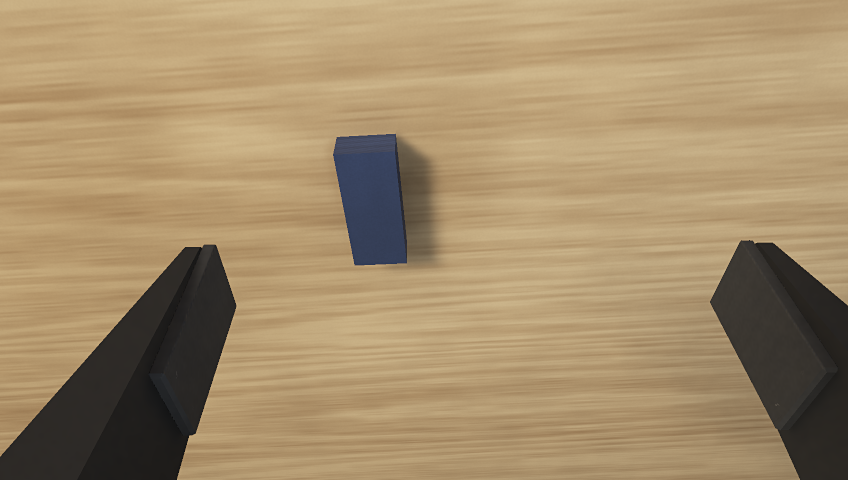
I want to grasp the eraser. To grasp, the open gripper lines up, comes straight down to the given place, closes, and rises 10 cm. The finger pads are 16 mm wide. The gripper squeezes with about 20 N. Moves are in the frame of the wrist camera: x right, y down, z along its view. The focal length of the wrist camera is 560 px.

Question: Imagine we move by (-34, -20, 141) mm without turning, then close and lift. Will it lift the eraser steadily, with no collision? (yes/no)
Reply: yes
